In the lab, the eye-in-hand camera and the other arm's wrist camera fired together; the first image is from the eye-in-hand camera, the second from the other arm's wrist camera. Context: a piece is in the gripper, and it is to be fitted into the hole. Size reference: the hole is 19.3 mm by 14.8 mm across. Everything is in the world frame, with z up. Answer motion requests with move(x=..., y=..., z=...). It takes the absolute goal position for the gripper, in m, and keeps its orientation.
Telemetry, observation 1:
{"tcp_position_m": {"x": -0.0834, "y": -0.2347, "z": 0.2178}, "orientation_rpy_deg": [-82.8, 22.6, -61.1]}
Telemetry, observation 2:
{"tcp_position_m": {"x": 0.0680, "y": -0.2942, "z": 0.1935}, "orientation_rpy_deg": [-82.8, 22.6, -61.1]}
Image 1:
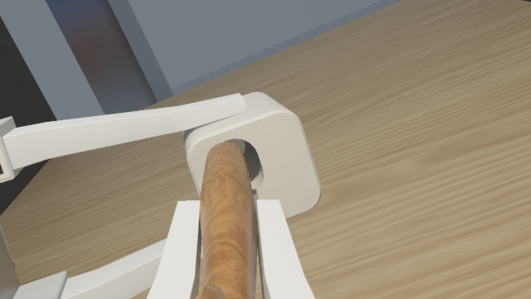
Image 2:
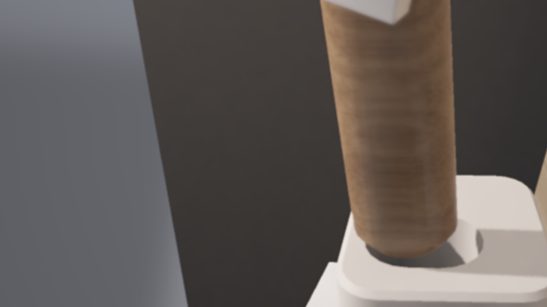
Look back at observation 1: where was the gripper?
{"x": -0.0834, "y": -0.2347, "z": 0.2178}

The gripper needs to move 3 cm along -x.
move(x=0.0380, y=-0.2942, z=0.1935)
